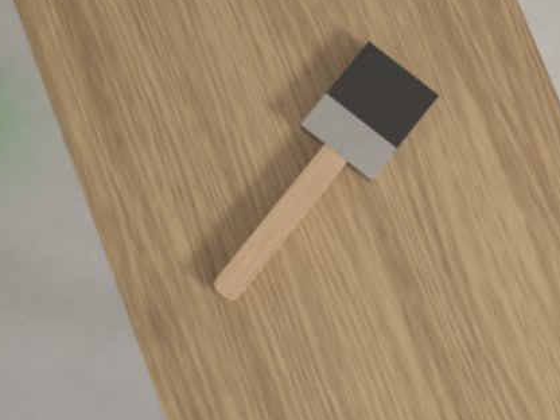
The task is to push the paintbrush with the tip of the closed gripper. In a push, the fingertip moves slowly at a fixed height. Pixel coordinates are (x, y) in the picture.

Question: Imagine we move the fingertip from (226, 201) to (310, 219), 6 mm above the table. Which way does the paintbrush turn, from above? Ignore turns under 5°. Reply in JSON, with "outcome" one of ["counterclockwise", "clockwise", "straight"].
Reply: {"outcome": "counterclockwise"}
